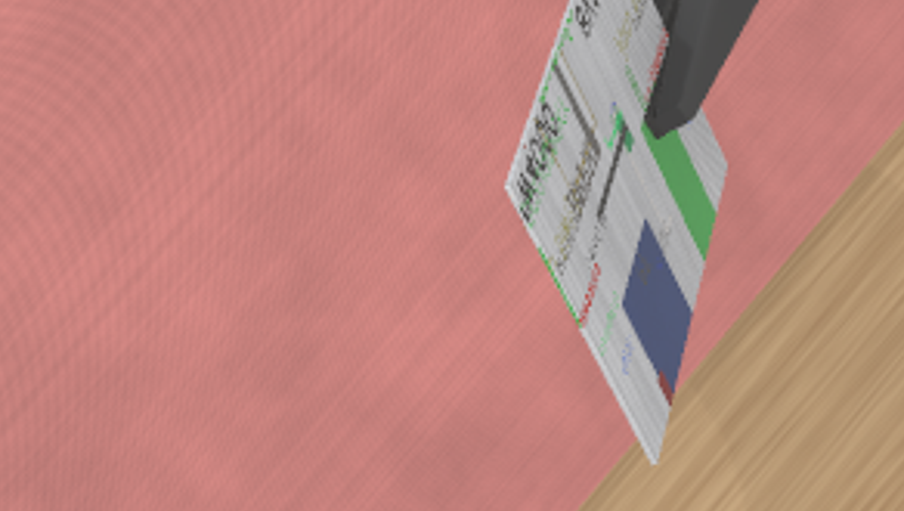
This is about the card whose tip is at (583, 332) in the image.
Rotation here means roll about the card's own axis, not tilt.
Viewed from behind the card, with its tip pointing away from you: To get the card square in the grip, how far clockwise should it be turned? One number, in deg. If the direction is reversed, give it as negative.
9
